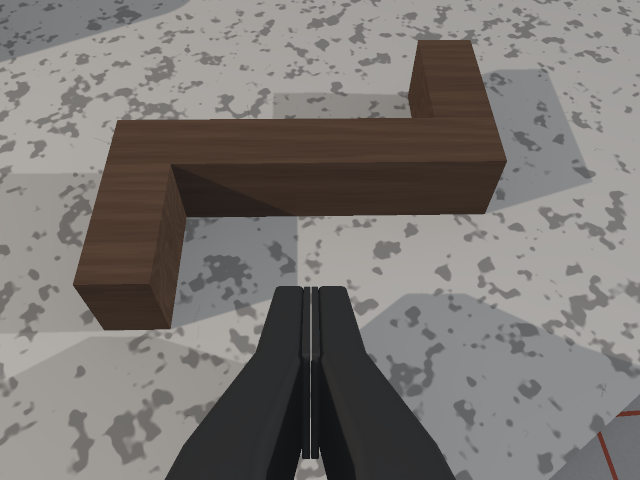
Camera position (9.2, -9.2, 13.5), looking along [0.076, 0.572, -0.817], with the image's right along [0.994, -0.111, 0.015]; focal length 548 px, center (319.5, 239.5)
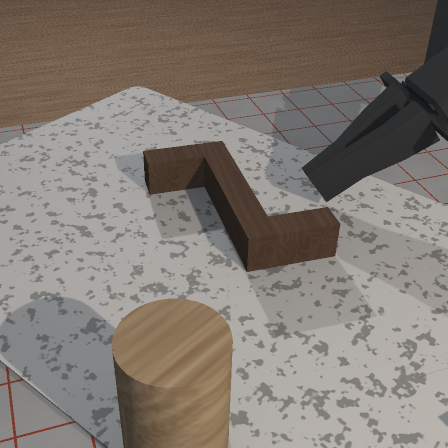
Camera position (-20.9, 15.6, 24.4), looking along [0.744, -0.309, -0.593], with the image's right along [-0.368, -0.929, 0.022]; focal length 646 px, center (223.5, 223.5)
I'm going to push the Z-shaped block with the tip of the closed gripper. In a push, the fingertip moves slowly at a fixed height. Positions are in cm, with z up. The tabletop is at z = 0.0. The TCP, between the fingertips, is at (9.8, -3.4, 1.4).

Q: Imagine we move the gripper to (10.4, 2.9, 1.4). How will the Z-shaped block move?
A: It slides along with almost no turn.
